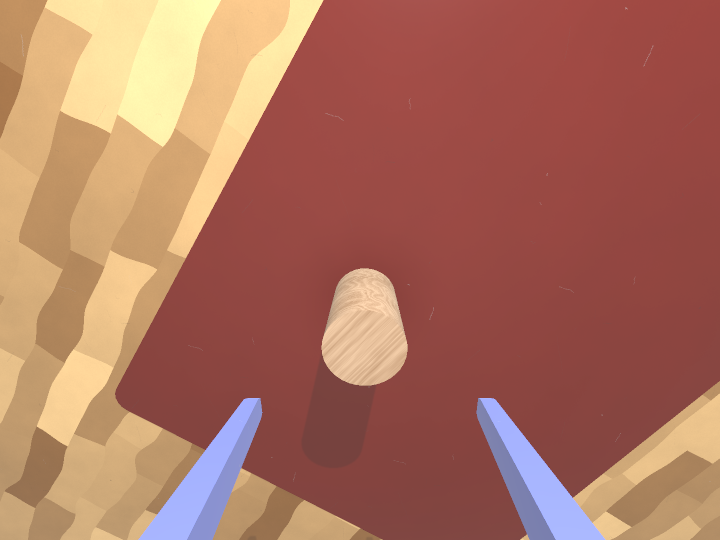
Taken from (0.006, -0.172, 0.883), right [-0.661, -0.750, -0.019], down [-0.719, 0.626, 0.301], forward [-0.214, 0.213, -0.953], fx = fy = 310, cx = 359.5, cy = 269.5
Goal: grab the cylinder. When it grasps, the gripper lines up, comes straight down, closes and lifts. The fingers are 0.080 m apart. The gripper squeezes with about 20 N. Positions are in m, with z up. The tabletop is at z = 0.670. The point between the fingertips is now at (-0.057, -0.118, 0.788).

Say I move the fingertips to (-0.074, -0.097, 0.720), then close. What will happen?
It slips out as the fingers close.
